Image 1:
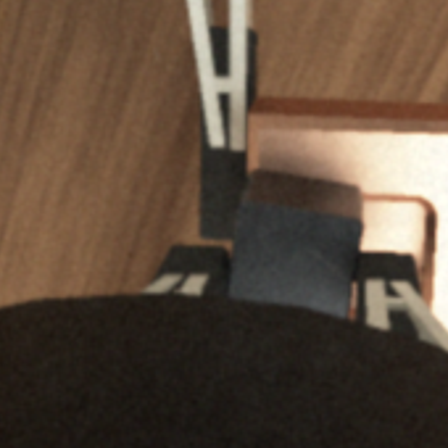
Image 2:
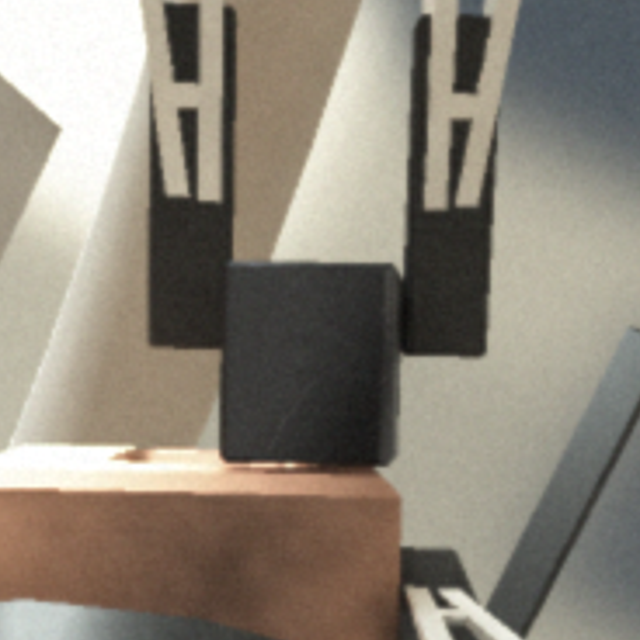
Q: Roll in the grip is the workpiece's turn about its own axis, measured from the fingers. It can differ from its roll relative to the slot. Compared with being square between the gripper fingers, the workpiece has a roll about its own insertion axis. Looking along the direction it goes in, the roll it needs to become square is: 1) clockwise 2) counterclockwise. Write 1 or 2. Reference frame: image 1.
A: 2

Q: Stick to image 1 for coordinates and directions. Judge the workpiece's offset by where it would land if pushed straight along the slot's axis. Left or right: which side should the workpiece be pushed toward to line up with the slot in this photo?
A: right

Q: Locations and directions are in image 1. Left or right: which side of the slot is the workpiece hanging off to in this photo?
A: left

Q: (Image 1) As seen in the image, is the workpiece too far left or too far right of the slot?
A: Too far left

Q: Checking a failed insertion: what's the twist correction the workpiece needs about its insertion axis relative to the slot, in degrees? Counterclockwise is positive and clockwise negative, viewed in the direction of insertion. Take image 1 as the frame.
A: 8°

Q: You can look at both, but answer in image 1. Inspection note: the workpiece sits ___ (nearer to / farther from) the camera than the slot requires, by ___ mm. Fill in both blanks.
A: Nearer to, 5 mm

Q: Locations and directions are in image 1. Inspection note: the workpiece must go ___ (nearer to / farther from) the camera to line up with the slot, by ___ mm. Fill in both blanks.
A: Farther from, 5 mm

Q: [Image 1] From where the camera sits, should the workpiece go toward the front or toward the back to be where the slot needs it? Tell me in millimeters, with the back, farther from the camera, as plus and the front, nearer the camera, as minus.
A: +5 mm
